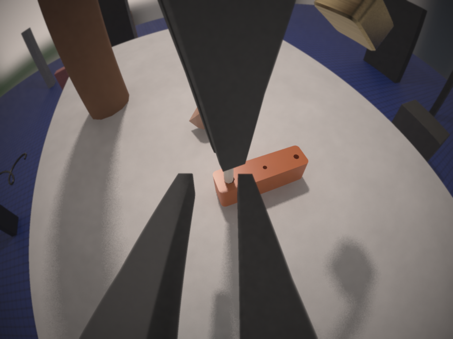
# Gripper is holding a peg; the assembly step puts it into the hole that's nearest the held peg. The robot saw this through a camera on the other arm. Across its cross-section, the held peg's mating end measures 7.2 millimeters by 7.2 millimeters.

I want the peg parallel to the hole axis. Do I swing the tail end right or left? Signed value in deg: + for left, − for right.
1
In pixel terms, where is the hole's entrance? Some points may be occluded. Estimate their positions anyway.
[229, 179]
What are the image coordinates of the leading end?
[228, 179]
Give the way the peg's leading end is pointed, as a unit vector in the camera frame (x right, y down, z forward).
[0.01, 0.58, 0.82]
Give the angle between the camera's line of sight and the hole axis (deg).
33°
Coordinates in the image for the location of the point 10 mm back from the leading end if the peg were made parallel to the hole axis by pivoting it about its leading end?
[228, 172]
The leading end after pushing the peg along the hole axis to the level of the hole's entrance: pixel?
[228, 180]
